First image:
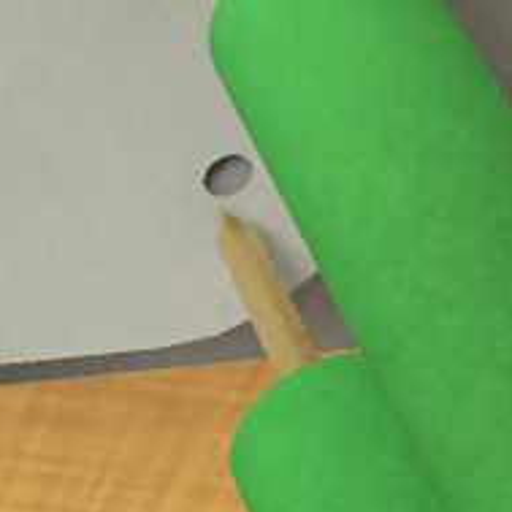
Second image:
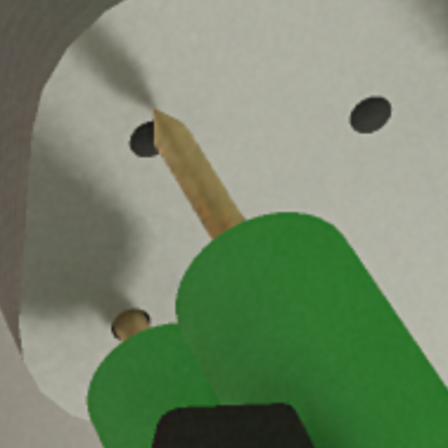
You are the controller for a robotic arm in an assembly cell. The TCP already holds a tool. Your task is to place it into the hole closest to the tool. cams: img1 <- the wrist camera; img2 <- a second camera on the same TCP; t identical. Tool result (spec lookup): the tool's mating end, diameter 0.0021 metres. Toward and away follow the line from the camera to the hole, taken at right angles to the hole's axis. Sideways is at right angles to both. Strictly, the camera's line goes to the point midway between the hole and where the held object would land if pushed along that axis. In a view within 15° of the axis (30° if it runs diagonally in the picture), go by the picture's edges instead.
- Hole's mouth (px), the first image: [228, 175]
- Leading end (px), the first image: [221, 210]
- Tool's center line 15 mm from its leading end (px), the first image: [303, 377]
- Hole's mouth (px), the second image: [150, 139]
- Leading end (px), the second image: [155, 111]
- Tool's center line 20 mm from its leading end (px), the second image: [265, 290]
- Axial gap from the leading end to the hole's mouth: 0.2 mm
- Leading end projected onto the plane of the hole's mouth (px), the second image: [155, 109]
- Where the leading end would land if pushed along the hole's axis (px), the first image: [220, 208]

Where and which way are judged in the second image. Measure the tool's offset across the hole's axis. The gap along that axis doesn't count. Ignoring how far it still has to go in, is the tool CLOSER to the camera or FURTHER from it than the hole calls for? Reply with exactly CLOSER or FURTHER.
CLOSER

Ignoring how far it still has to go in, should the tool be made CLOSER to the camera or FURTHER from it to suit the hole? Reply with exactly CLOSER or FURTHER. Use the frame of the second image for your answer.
FURTHER

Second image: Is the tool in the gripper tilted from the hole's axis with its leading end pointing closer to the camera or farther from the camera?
Closer

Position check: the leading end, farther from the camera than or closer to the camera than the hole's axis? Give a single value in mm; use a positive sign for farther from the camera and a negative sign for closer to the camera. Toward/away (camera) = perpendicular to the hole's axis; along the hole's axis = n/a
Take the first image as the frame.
1.7

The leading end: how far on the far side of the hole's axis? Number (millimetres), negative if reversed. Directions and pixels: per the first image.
1.7
